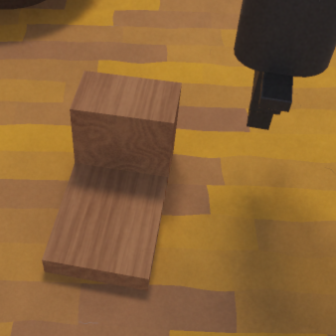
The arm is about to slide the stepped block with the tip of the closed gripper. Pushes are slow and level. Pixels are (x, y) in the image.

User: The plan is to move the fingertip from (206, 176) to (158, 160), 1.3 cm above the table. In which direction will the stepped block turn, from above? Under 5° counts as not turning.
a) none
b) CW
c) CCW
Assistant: c
